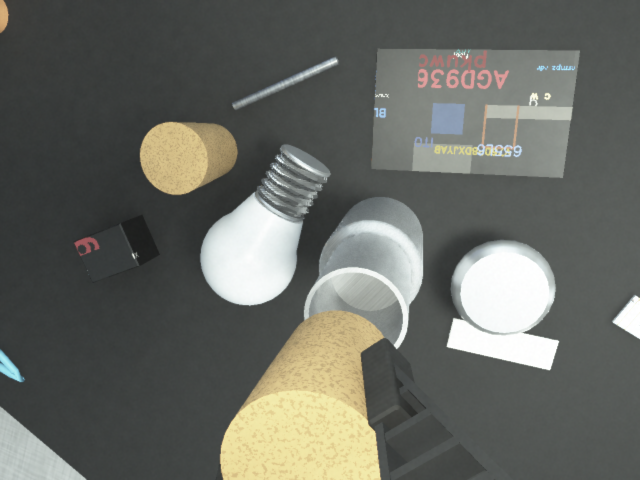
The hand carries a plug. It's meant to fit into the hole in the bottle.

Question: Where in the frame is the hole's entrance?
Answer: (355, 317)
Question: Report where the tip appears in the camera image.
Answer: (338, 360)
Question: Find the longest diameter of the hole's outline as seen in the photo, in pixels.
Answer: 95 px
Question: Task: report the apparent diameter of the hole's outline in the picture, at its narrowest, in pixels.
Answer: 87 px
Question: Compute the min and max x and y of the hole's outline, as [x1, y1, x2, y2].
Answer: [308, 272, 402, 361]
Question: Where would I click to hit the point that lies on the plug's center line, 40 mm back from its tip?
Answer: (308, 458)
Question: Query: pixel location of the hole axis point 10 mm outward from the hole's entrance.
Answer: (351, 330)
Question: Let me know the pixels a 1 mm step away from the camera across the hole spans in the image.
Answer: 3.0
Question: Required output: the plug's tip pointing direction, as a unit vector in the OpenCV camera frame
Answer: [0.17, -0.22, 0.96]
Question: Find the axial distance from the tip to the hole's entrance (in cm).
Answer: 3.27 cm
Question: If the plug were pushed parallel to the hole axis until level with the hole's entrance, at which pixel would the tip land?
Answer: (354, 312)
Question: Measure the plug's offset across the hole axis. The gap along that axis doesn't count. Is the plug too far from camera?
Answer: No
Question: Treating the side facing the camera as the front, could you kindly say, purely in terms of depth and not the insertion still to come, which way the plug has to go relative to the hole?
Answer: Toward the back
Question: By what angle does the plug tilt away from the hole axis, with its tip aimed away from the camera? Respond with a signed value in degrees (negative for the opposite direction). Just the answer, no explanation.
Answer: 1
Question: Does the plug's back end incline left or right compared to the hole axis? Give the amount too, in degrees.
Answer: right, 1 degree
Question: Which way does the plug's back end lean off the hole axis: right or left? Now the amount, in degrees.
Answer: right, 1 degree
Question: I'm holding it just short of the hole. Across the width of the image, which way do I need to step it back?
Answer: To the right.
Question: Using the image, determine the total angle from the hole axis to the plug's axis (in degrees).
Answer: 1 degree
